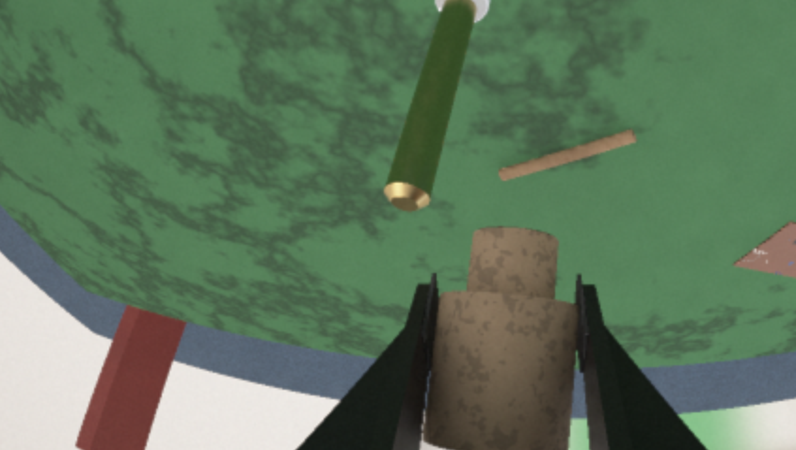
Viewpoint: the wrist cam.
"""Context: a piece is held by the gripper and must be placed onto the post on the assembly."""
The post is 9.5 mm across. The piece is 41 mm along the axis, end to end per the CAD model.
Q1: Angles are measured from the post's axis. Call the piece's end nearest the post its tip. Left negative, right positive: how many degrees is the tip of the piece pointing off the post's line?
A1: -3.2°

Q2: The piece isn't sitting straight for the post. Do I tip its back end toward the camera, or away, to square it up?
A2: Toward

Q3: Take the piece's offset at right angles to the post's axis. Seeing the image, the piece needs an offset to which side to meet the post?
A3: The left
